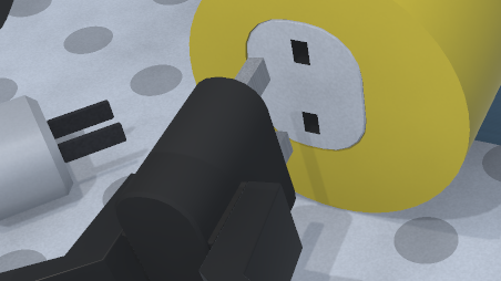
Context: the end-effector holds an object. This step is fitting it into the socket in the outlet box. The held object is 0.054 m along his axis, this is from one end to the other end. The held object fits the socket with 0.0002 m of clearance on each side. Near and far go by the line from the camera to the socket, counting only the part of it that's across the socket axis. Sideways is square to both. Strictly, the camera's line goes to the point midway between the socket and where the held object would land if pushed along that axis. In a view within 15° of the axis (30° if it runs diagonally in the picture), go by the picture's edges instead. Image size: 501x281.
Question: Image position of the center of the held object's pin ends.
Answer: [272, 104]
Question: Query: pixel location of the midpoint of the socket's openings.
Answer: [306, 89]
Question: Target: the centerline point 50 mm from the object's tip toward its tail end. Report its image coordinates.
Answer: [186, 252]
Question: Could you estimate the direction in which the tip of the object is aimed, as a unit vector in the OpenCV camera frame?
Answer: [0.27, -0.70, 0.66]
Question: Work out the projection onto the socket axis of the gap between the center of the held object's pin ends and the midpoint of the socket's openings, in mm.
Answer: 9.8 mm
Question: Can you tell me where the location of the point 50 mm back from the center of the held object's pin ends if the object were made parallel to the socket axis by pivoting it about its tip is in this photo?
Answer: [165, 247]
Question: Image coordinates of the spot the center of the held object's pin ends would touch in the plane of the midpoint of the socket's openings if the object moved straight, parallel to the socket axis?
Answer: [289, 81]
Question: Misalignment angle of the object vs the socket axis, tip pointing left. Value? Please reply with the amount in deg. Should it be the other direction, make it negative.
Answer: 5
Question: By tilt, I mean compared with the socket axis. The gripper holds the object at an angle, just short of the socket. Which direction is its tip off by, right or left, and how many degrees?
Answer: Left, 5 degrees
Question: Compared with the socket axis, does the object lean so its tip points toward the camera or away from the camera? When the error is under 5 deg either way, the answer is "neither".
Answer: neither
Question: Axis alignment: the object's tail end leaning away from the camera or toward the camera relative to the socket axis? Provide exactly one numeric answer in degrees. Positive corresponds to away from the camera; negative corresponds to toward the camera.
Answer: -3
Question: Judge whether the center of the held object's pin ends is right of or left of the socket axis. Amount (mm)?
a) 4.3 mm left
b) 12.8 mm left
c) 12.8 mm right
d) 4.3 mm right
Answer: a
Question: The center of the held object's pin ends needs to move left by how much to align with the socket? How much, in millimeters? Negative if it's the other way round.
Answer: -4.3
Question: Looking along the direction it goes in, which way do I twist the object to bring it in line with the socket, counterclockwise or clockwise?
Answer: Twist it 7° clockwise.
